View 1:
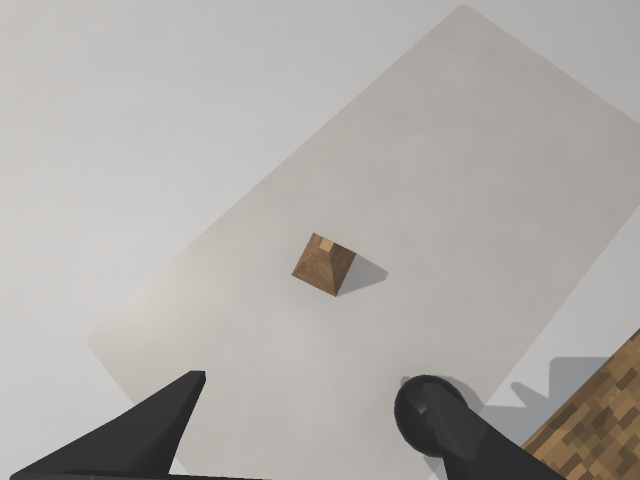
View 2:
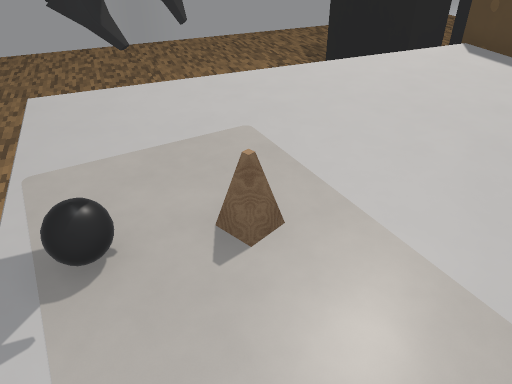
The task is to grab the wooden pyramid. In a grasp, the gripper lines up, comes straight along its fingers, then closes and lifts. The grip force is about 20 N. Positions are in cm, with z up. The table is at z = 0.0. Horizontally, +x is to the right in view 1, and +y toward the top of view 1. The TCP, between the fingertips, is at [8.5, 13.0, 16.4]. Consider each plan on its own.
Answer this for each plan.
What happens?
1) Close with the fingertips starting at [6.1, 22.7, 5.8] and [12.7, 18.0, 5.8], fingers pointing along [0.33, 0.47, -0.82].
It's held firmly, and lifts cleanly.
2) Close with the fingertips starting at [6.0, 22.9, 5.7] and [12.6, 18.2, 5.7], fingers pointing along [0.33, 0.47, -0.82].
It's held firmly, and lifts cleanly.
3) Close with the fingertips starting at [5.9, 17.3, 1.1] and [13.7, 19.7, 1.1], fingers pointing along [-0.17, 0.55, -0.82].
It slips out as the fingers close.
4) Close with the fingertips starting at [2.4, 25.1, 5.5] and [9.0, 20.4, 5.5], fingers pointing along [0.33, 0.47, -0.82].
A finger hits the wooden pyramid on the way in.
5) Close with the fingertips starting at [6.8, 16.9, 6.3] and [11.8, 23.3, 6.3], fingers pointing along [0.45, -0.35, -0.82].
It's held firmly, and lifts cleanly.
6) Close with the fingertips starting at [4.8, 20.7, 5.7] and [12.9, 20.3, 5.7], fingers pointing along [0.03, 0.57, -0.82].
It's held firmly, and lifts cleanly.
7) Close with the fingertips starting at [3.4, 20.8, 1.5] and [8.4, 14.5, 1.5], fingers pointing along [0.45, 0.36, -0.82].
The fingers miss it, and close on air.
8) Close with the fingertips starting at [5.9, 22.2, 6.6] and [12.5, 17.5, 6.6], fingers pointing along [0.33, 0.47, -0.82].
It's held firmly, and lifts cleanly.
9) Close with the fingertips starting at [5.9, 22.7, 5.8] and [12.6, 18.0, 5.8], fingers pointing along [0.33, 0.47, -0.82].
It's held firmly, and lifts cleanly.
